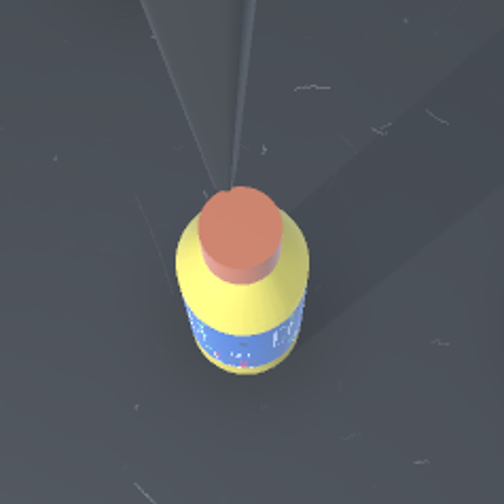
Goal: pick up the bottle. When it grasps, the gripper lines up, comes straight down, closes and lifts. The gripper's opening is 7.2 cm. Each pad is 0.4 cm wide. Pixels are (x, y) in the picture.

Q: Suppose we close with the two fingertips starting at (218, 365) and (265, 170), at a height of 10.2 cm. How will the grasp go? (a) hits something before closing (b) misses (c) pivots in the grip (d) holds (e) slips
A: d
